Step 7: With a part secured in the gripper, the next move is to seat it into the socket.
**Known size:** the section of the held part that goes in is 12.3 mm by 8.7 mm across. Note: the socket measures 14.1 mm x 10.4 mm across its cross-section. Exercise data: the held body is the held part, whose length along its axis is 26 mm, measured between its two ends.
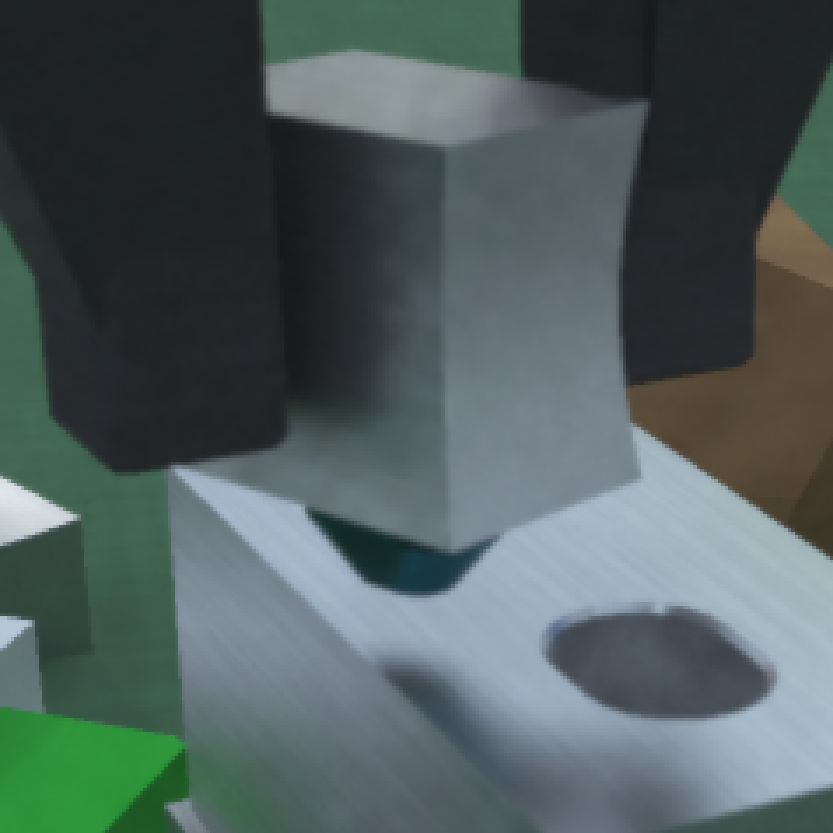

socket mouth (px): (657, 658)
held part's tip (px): (408, 579)
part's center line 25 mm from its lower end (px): (396, 123)
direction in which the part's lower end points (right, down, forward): [-0.01, 0.89, 0.45]
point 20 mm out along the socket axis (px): (669, 310)
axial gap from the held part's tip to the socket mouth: 3 mm
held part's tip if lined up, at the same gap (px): (659, 606)
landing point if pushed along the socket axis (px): (409, 630)

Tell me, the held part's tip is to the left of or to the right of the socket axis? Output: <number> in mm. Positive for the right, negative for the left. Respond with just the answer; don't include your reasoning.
-14

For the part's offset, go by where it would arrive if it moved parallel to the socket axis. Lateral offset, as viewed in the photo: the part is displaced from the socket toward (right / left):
Left

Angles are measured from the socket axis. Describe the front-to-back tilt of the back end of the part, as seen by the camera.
Leaning away from the camera

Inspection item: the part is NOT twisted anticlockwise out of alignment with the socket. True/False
False

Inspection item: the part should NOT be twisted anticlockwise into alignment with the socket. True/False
True

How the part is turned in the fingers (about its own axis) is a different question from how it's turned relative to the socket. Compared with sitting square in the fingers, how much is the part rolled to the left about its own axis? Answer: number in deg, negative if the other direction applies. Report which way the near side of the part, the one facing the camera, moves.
-22

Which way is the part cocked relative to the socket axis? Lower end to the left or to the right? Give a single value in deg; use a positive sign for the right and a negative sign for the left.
0

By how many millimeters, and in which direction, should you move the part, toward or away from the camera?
3 mm toward the camera

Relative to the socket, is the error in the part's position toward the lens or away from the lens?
Away from the lens
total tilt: 4°
